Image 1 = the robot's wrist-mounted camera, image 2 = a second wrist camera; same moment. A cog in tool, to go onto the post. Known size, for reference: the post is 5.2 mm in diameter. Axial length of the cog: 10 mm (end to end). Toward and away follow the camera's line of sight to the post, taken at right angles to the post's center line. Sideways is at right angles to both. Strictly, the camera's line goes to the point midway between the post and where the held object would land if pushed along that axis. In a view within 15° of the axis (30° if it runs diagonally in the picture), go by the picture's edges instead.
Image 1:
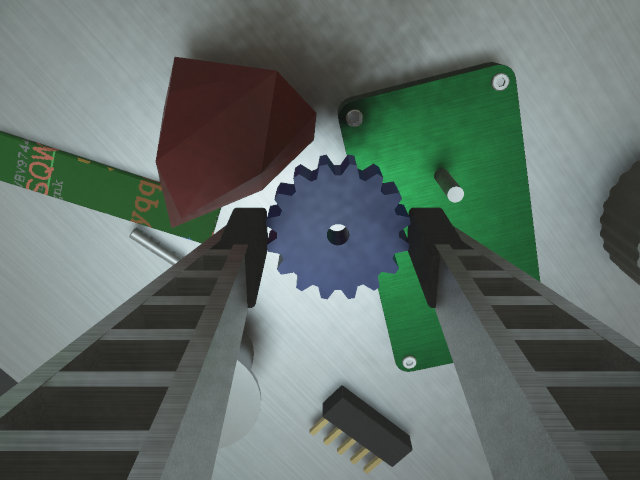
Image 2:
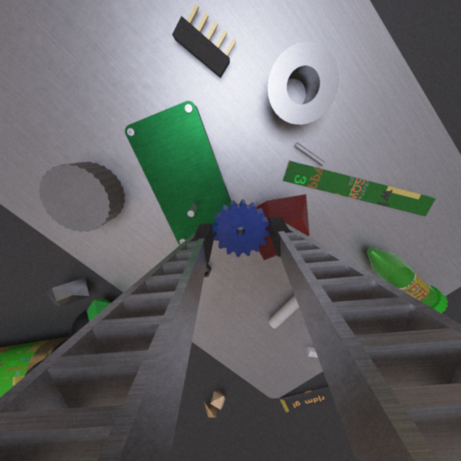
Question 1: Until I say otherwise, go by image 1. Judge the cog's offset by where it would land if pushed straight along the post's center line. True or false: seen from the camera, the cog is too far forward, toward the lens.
True
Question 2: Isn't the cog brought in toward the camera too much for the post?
Yes
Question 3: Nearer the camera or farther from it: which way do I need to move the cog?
Farther from it.
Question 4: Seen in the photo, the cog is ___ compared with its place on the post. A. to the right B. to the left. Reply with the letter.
B
